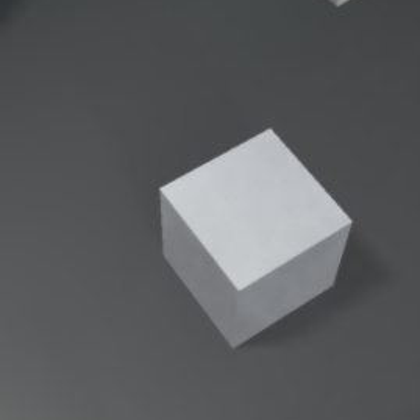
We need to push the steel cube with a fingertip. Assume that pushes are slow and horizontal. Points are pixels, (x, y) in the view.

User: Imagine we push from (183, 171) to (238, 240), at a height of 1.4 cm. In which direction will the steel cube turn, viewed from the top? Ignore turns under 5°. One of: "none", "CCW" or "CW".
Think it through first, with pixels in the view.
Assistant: In the view, it goes mostly down.
The center of mass is at (251, 239). Projected to the push's height, it's at (249, 254).
The push's line passes through the center of mass.
Pushing down, through the center of mass, slides it with almost no turn.
Answer: none
